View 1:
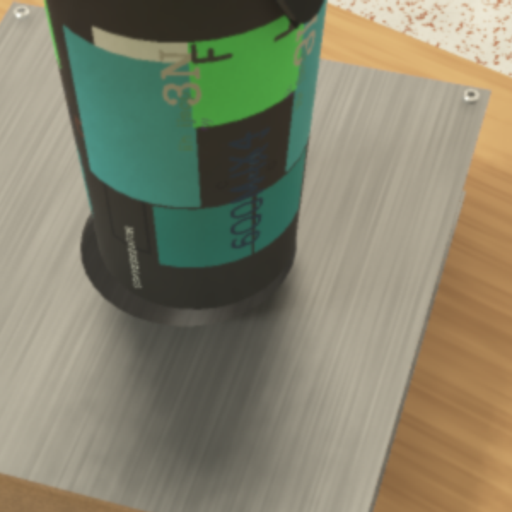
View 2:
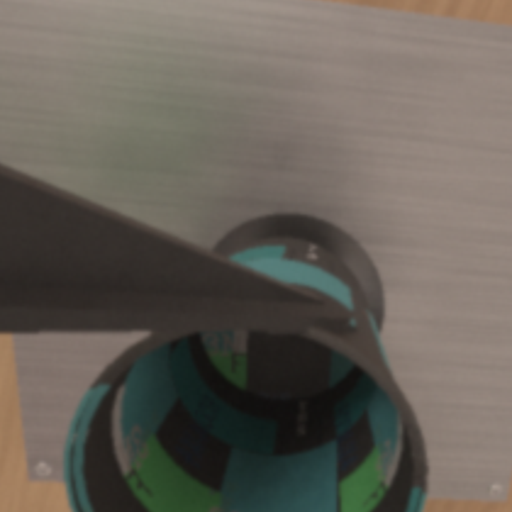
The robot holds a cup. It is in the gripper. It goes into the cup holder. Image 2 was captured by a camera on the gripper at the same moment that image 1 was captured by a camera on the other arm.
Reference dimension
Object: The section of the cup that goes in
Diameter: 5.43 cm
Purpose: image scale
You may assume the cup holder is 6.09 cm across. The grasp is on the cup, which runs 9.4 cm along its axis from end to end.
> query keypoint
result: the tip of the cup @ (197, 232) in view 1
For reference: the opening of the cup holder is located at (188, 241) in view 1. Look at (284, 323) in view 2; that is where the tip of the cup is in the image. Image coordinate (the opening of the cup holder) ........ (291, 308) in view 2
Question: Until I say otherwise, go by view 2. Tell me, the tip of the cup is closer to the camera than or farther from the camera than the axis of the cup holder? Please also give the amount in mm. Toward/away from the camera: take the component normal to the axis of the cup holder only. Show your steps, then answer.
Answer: View 2: tip at (284, 323), cup holder at (291, 308)
View 1: tip at (197, 232), cup holder at (188, 241)
Let g be the gap along the axis, d the offset away from view 2's camera, and s the offset to the right in view 2
s ≈ -1.2 mm
In view 2 it looks 5.0 mm out along the axis: 0.3 g + 0.95 d + 0.01 s = 5.0
In view 1 it looks 2.0 mm out along the axis: 0.72 g - 0.33 d + 0.61 s = 2.0
Solving: g = 5.4 mm, d = 3.6 mm
=> farther, 3.6 mm

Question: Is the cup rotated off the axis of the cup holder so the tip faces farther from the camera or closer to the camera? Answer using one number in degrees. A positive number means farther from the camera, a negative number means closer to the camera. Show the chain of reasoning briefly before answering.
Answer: If it were straight, the cup would be seen about 19° from end-on
It's seen about 19° from end-on
Its rear end leans 19 - 19 = 0°
=> 0

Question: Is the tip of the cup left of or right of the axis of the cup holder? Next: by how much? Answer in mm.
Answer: left, 1.2 mm

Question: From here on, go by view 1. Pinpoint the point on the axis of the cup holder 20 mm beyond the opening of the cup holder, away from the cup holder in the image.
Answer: (184, 182)

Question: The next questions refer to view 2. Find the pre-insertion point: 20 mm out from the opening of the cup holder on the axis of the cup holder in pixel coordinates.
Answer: (287, 328)

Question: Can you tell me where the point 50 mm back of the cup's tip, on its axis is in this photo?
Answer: (271, 387)

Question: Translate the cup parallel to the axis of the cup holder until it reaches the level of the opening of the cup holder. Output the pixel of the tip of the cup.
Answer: (285, 317)

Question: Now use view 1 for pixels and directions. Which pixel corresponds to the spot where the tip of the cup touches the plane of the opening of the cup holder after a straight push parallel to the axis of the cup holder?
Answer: (197, 247)
